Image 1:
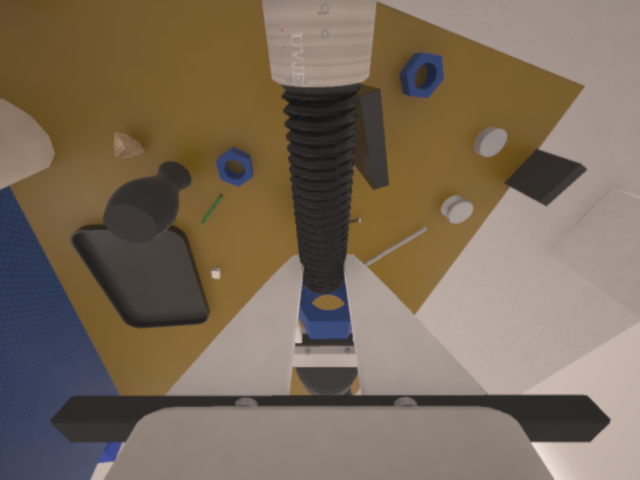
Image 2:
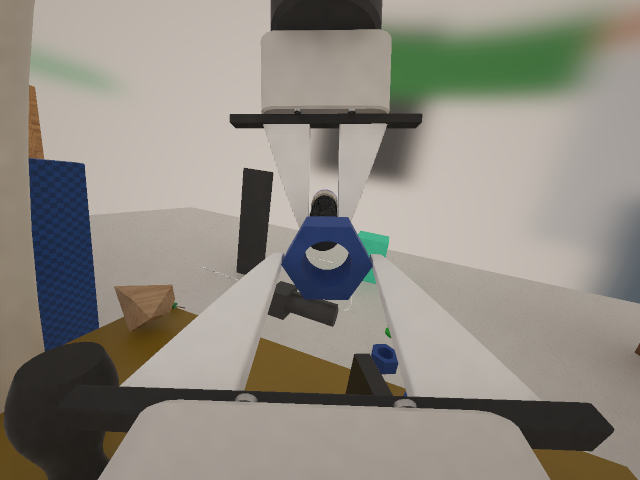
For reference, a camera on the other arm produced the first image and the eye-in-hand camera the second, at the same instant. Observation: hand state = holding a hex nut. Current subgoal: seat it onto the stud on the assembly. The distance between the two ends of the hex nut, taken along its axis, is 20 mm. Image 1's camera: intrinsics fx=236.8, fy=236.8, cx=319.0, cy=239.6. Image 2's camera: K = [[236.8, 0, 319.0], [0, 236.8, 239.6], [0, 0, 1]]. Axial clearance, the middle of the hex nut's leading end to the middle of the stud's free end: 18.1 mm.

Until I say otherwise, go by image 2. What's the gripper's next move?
Shift the hex nut 3.0 mm left and 3.2 mm closer to the camera. Then push it straight on.
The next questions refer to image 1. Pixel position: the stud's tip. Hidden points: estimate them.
(323, 277)
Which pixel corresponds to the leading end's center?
(328, 292)
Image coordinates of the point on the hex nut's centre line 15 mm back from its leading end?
(328, 305)
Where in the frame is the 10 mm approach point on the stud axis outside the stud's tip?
(323, 288)
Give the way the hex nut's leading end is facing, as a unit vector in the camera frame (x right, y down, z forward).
[-0.02, -0.74, -0.67]
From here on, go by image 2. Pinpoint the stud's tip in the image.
(322, 234)
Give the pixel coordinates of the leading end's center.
(326, 249)
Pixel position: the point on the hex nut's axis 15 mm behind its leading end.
(326, 260)
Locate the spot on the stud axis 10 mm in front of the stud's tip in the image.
(322, 239)
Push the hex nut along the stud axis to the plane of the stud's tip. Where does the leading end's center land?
(327, 239)
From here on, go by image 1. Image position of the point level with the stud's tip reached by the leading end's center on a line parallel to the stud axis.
(328, 272)
